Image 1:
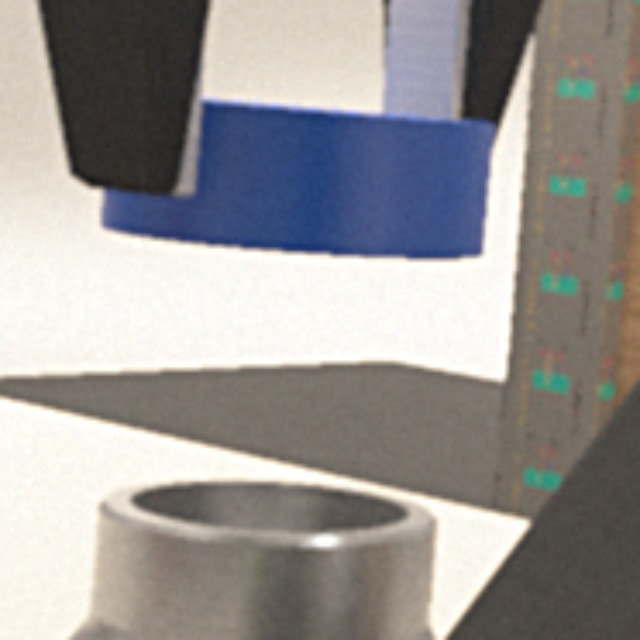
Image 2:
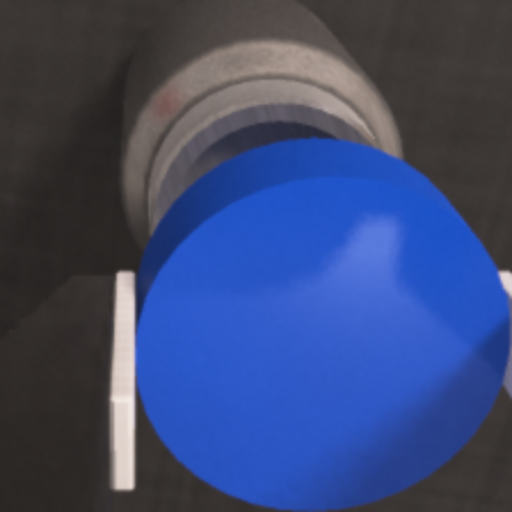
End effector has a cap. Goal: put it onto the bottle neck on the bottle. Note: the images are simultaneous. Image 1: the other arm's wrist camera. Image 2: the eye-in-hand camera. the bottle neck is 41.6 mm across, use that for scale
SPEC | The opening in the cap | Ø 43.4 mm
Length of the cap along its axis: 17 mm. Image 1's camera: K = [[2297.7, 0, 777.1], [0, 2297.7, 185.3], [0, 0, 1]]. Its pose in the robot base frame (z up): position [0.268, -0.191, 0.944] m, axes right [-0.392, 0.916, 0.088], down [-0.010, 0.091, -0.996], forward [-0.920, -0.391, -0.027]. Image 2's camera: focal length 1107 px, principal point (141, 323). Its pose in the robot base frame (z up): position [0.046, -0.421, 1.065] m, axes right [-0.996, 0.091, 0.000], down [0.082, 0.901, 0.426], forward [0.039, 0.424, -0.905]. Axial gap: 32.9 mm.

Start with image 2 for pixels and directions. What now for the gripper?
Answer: It's lined up and straight, so slide it straight on.
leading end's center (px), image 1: (295, 241)
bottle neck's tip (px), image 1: (271, 505)
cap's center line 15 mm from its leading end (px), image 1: (305, 120)
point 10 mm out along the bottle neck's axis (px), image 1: (278, 425)
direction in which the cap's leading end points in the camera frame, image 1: [-0.09, 1.00, 0.02]
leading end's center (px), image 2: (304, 301)
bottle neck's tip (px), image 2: (274, 221)
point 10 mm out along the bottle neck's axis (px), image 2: (281, 243)
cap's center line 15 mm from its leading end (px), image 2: (320, 350)
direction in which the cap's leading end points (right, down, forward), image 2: [0.00, -0.43, 0.91]
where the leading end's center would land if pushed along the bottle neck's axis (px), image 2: (277, 220)
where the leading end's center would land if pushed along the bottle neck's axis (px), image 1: (273, 504)
